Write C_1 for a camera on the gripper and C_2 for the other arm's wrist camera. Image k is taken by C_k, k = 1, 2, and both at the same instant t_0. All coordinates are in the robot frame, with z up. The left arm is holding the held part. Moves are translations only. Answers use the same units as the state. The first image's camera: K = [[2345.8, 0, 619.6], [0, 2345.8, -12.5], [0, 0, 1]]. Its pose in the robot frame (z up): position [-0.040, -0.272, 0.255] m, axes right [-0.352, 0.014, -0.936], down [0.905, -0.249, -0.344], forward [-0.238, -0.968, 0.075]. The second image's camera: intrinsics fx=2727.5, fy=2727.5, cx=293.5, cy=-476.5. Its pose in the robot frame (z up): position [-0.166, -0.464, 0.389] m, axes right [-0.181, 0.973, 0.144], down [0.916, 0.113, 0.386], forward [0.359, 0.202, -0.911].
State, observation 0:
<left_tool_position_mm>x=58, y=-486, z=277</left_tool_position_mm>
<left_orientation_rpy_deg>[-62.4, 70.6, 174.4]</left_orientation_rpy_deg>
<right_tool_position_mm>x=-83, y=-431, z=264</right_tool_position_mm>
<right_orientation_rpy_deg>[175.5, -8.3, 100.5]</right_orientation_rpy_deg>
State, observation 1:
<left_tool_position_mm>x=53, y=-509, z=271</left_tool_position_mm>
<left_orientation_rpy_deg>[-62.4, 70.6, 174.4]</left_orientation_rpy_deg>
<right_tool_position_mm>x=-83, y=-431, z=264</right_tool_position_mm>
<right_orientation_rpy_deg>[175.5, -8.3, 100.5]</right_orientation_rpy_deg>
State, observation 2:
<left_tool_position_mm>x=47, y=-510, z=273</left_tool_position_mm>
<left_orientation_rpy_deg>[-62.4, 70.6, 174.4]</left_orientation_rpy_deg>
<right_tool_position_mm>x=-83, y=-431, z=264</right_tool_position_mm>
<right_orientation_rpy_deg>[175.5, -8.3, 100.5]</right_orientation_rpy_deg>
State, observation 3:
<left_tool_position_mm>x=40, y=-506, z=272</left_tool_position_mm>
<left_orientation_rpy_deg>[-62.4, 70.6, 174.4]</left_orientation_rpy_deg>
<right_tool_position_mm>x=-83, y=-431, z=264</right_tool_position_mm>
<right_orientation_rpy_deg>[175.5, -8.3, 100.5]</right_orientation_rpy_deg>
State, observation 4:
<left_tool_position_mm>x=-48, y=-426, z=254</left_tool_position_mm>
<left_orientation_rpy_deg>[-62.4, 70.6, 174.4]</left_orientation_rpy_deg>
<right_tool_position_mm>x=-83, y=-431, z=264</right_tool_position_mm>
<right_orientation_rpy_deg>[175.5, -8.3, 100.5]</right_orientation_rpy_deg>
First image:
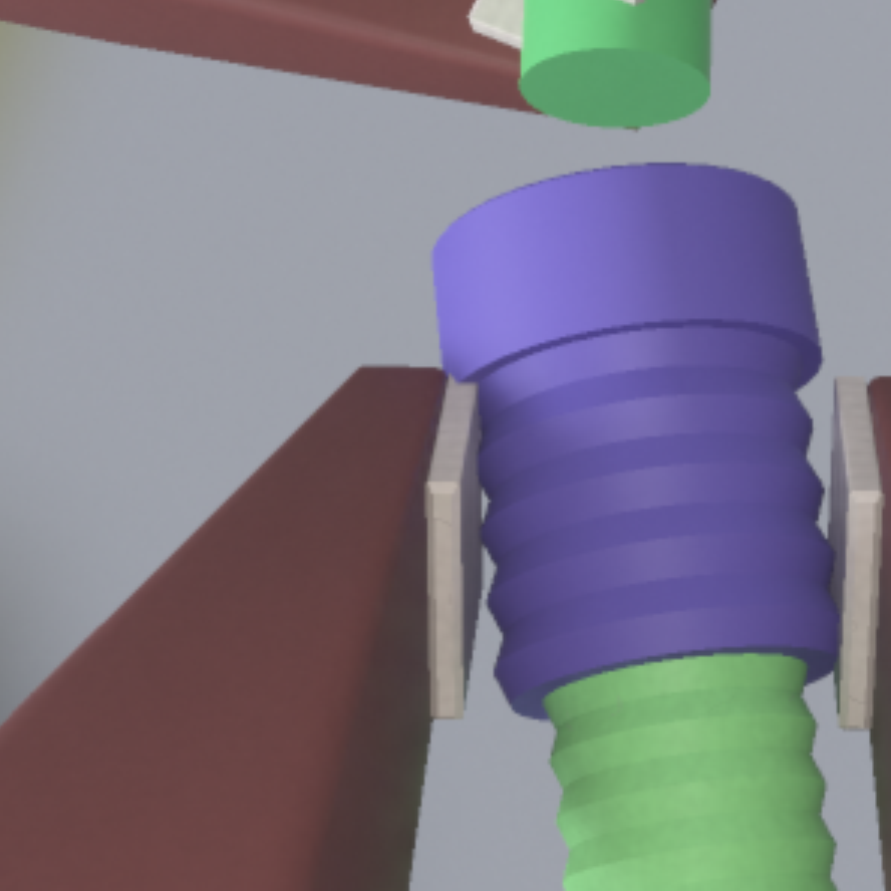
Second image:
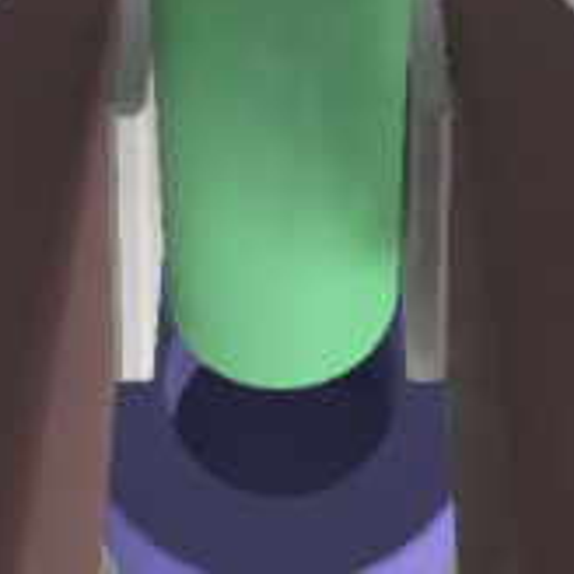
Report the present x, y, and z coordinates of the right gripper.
x=-83, y=-431, z=264
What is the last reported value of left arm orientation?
[-62.4, 70.6, 174.4]
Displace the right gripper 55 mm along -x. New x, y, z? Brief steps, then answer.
Now at x=-83, y=-431, z=264
Move by x=-55, y=0, z=0
x: -83 - 55 = -138
y: -431 + 0 = -431
z: 264 + 0 = 264
Final answer: x=-138, y=-431, z=264
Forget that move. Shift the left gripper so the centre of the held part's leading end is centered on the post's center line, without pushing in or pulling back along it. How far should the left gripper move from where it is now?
x=0, y=0, z=0
